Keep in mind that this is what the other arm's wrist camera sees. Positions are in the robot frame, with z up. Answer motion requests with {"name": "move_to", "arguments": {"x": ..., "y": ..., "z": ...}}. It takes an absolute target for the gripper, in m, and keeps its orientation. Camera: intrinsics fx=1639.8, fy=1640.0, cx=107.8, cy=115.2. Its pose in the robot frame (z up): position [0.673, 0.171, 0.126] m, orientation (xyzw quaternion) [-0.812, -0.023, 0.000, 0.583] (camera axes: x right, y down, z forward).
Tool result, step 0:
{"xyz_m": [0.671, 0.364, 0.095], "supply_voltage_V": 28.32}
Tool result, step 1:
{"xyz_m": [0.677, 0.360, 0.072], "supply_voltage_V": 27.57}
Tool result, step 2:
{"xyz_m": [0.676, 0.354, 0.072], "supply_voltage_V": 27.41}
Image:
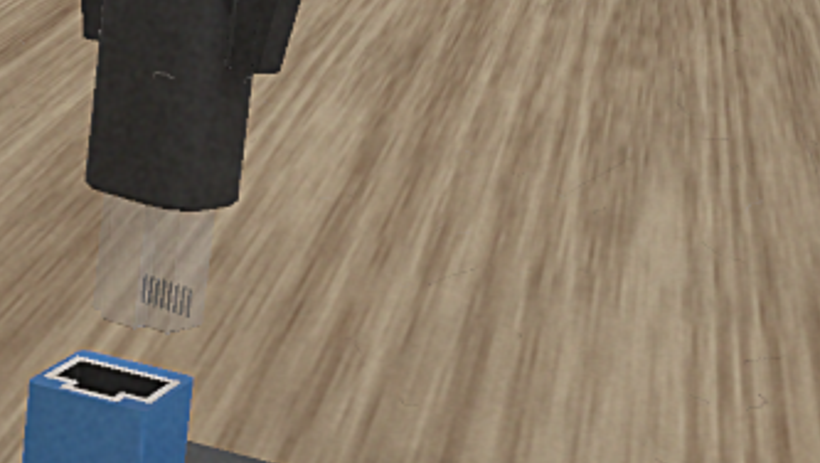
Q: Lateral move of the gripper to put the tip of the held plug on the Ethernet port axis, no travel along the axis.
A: {"name": "move_to", "arguments": {"x": 0.673, "y": 0.358, "z": 0.072}}

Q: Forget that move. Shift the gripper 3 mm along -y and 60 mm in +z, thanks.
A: {"name": "move_to", "arguments": {"x": 0.676, "y": 0.351, "z": 0.132}}
